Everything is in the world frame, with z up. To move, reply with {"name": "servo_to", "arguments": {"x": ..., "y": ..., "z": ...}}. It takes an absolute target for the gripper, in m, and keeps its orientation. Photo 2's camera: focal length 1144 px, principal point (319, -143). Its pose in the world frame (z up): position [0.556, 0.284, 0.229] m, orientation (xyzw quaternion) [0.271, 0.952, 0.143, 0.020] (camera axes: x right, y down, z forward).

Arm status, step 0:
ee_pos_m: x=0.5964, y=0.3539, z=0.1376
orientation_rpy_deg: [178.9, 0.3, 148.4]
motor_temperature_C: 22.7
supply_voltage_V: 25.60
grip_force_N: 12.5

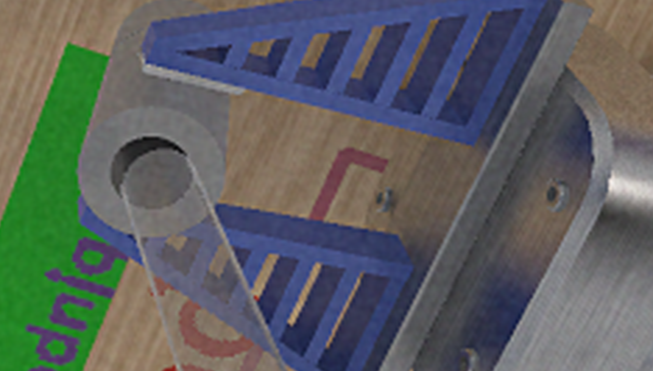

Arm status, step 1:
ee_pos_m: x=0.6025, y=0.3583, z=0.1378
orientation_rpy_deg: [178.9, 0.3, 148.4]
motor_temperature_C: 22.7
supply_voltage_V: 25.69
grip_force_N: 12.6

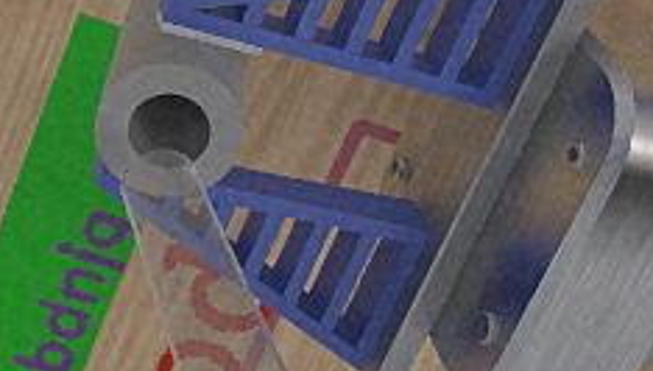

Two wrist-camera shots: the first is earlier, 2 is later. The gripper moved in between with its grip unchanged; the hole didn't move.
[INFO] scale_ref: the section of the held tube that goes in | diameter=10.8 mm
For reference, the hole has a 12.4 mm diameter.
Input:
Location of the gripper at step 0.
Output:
x=0.5964, y=0.3539, z=0.1376
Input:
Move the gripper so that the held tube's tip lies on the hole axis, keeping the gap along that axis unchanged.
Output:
{"name": "servo_to", "arguments": {"x": 0.6005, "y": 0.3566, "z": 0.1377}}
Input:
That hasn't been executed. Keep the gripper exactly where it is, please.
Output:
{"name": "servo_to", "arguments": {"x": 0.6025, "y": 0.3583, "z": 0.1378}}
